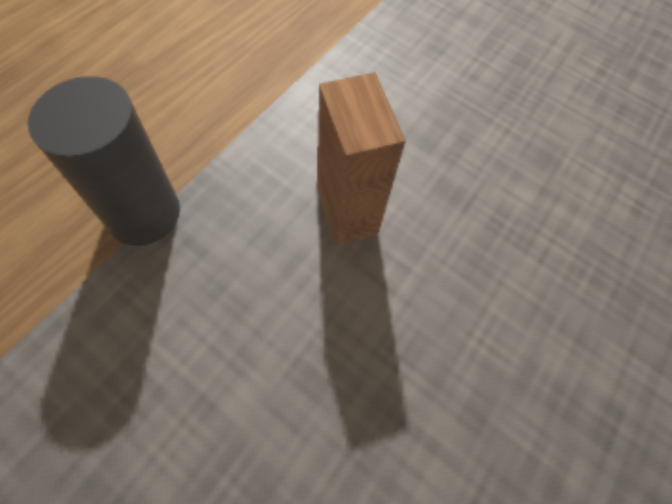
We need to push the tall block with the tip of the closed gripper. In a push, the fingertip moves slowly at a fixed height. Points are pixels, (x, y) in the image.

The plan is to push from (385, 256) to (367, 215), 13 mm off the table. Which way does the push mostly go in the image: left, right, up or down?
up

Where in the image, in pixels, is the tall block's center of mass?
(352, 168)

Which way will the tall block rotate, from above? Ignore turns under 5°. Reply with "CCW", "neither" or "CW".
CCW
